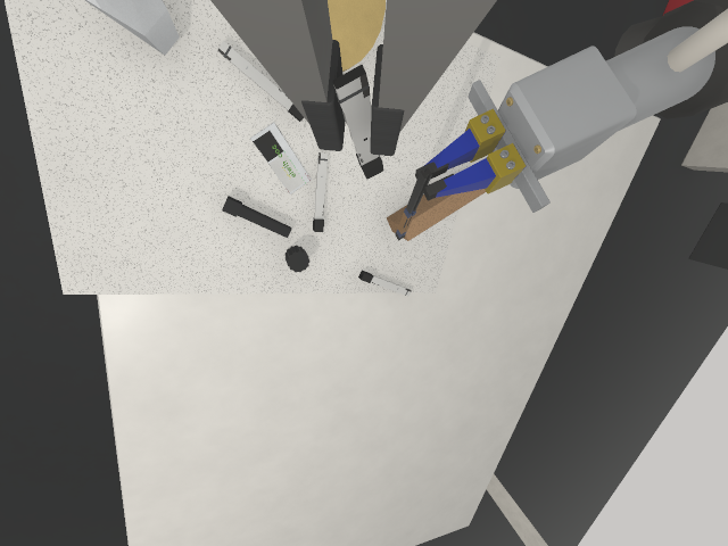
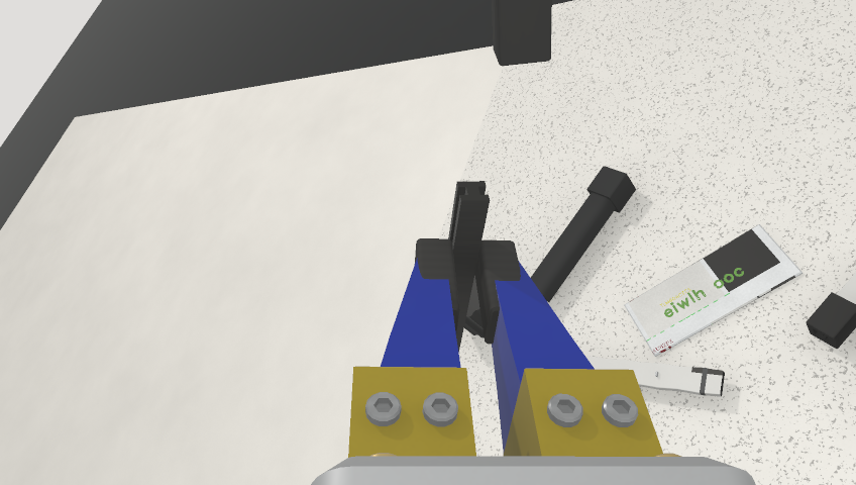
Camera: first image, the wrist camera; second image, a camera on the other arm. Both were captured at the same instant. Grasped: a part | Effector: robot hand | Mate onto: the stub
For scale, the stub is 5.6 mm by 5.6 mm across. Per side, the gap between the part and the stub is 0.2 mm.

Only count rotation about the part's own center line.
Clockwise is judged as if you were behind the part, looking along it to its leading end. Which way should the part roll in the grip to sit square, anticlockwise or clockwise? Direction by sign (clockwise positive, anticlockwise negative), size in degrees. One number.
31
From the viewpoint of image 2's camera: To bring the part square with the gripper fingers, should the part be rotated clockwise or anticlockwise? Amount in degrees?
clockwise, 31°
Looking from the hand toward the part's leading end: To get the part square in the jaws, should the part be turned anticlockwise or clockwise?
clockwise
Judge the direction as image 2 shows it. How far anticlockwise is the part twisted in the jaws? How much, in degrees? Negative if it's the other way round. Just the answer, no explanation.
31
